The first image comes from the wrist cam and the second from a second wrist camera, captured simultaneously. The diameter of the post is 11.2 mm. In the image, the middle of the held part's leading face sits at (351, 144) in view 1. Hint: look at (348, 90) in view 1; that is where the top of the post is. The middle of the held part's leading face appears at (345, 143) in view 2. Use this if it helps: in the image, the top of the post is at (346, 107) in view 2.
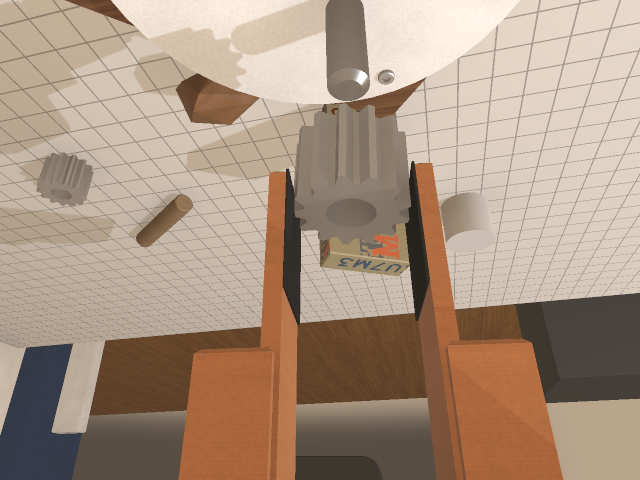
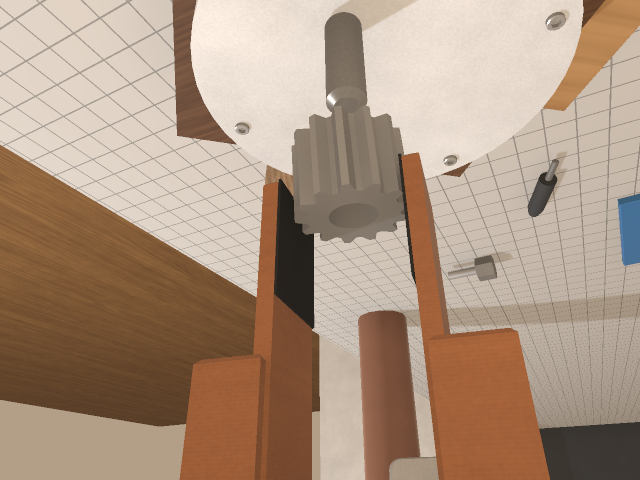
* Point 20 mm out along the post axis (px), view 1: (351, 151)
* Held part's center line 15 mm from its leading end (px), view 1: (351, 193)
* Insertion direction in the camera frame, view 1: [-0.01, -0.87, 0.48]
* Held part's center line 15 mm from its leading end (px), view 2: (351, 194)
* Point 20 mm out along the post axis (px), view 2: (349, 167)
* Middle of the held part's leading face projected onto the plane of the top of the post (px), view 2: (343, 98)
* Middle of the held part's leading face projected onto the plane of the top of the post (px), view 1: (348, 100)
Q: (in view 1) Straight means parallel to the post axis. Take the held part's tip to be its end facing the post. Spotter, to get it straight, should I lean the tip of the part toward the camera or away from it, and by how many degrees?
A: Toward the camera, 3°
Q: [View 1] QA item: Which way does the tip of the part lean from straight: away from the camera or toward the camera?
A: The tip leans 3° away from the camera.
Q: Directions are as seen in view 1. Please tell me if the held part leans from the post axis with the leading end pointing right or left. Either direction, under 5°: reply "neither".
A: neither
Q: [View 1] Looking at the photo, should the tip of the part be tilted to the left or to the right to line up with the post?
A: To the left.
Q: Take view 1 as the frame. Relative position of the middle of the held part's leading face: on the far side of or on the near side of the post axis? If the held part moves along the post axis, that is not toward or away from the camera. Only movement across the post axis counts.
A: Far side
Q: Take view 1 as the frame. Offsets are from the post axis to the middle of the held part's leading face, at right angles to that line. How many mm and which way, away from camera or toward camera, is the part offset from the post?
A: 3 mm away from the camera.
